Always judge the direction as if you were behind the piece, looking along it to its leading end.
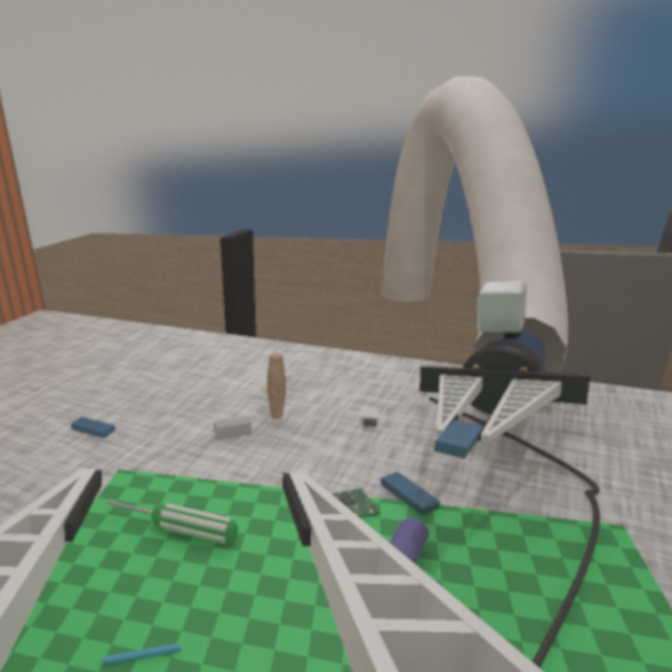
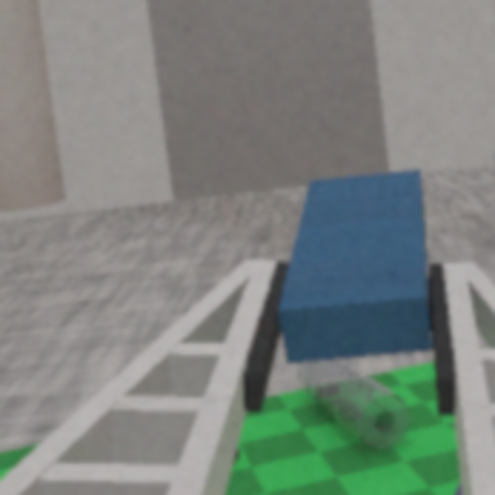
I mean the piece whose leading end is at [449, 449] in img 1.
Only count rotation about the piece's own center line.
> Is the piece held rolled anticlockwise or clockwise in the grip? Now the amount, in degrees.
anticlockwise, 7°
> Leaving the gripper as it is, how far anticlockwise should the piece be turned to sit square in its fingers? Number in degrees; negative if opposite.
-7
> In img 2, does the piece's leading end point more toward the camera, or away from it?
away
